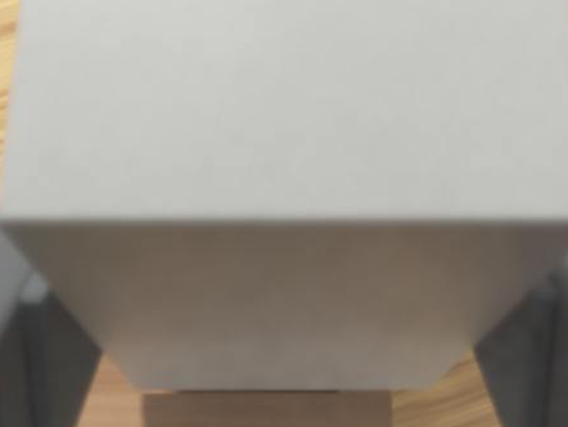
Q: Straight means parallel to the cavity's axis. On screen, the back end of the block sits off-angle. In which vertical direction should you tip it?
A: Down
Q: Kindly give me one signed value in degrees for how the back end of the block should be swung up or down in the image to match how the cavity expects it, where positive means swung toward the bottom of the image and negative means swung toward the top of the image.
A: +3°
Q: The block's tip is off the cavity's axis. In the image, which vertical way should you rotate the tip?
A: Up
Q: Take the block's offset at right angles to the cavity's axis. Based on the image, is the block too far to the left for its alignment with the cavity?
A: No
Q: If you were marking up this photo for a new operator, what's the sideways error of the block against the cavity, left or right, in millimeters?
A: Right, 14 mm
